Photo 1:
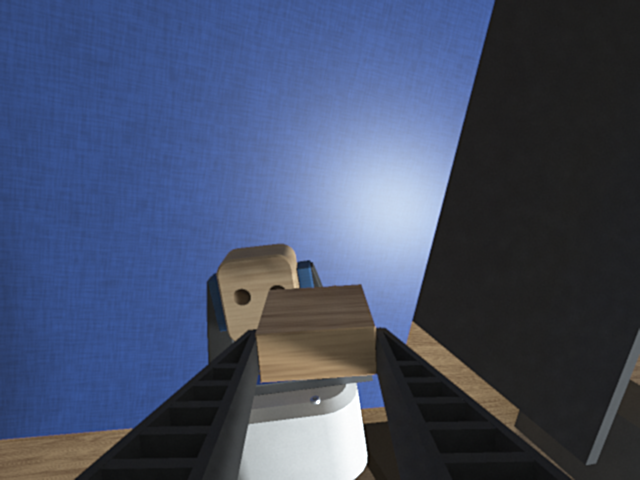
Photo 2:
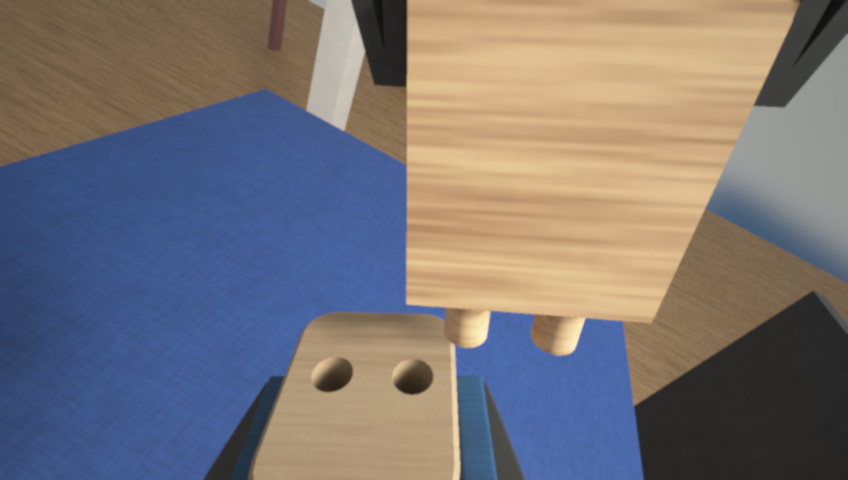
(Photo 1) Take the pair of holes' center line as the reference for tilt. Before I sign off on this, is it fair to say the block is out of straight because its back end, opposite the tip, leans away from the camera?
No
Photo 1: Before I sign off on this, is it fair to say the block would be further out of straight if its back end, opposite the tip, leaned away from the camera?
No
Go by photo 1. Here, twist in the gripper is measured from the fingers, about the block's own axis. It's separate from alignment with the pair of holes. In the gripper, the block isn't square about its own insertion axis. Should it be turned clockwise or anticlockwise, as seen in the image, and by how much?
clockwise, 3°
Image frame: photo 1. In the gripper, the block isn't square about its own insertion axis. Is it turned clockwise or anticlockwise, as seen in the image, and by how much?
anticlockwise, 3°
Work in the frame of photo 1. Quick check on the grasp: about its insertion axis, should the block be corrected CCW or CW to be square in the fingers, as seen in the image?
CW
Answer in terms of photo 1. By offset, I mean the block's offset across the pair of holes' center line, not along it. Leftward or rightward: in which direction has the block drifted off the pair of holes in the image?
Rightward
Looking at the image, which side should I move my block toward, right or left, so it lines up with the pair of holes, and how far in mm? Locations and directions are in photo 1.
Left, 24 mm
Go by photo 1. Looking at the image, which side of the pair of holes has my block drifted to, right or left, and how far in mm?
Right, 24 mm
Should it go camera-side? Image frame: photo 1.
No.
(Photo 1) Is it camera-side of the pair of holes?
Yes.
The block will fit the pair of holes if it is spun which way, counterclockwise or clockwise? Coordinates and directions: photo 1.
counterclockwise
